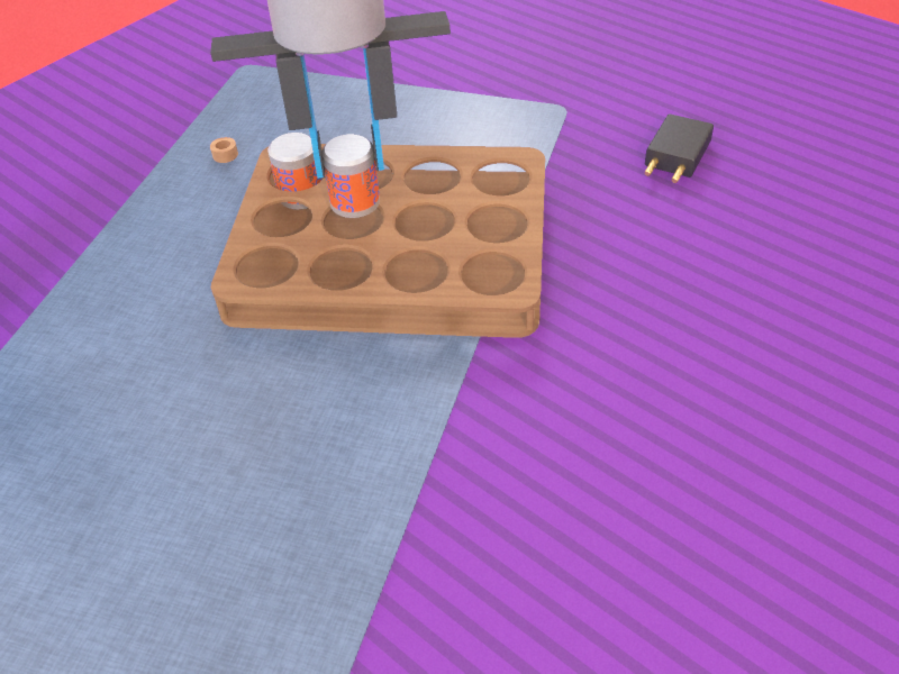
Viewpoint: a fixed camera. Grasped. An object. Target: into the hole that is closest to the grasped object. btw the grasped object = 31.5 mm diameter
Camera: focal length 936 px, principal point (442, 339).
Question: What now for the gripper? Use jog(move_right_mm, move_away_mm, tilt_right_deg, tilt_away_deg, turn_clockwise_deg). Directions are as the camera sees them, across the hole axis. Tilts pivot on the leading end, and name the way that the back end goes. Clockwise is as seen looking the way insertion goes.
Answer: jog(-2.9, -5.0, 0, 0, 0)
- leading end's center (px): (355, 204)
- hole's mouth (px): (353, 218)
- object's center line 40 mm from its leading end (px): (348, 152)
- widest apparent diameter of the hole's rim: 60 px
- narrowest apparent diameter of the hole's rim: 38 px
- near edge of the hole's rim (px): (355, 237)
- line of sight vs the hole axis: 51°
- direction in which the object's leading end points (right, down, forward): [0.04, 0.68, 0.73]
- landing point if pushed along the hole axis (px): (356, 212)
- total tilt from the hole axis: 0°
